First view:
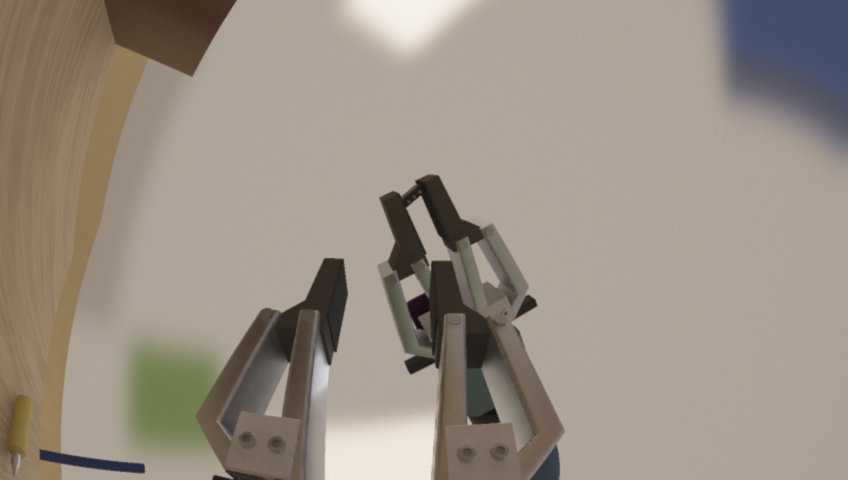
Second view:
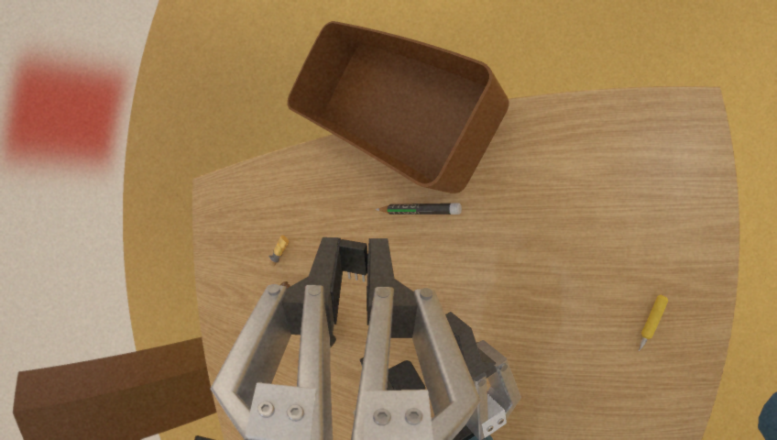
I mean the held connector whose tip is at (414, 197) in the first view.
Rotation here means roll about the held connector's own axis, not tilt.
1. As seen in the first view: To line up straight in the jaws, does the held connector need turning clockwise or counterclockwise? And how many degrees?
clockwise, 15.7°
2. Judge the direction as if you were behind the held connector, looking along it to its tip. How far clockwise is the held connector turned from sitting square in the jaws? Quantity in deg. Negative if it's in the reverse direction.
15.7
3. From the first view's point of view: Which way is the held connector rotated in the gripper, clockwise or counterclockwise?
counterclockwise
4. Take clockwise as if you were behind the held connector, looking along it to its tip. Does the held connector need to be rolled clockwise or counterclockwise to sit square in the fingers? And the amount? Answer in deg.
counterclockwise, 15.7°
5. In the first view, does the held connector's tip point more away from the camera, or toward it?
toward
